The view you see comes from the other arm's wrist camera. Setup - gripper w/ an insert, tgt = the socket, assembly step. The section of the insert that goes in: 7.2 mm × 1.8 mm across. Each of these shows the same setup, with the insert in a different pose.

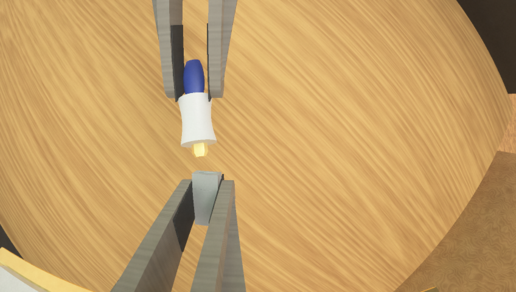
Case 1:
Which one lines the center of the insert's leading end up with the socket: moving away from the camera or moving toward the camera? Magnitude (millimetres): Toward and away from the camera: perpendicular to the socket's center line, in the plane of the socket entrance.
3.0 mm toward
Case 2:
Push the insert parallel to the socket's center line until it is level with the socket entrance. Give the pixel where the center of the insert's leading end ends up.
[200, 171]

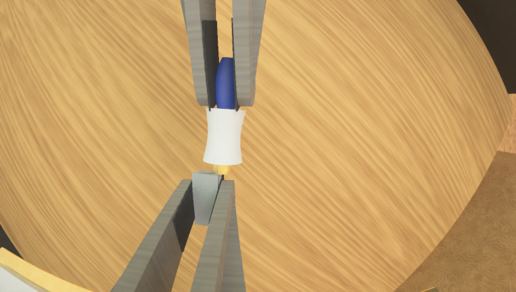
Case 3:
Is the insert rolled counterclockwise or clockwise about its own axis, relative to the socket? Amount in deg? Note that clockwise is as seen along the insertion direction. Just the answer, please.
27 degrees counterclockwise
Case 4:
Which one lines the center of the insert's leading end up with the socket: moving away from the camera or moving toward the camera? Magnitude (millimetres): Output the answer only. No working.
3.1 mm away
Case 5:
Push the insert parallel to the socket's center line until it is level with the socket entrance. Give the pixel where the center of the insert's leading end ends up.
[221, 174]

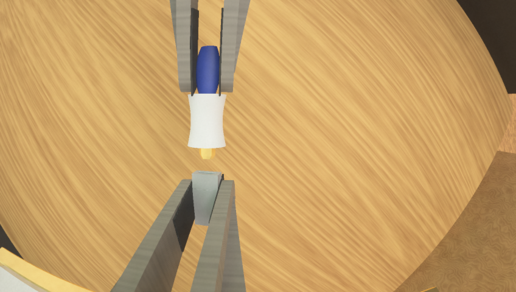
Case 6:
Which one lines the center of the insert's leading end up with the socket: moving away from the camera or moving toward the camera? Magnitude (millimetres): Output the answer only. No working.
0.3 mm toward
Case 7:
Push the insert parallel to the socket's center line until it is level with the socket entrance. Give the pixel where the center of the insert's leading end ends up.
[207, 172]

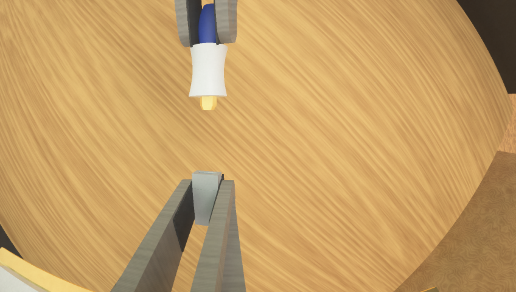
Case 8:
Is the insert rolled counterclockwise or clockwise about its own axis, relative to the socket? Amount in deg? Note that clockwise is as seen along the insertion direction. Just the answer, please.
0 degrees
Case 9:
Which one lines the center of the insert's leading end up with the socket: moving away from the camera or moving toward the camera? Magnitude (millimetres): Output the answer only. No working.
1.5 mm toward
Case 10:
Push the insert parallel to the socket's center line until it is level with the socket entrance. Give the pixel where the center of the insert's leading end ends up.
[207, 171]

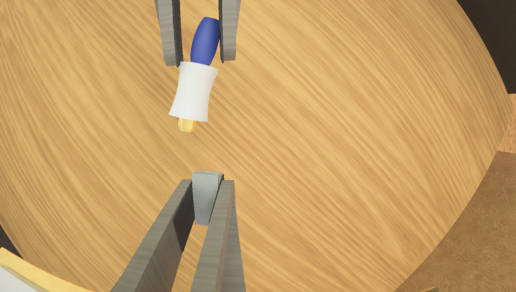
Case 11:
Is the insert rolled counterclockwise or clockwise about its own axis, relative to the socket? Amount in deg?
28 degrees counterclockwise
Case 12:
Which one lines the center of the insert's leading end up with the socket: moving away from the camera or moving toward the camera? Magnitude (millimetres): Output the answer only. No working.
1.5 mm away
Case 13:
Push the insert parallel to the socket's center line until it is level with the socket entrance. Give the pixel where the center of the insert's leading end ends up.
[186, 174]
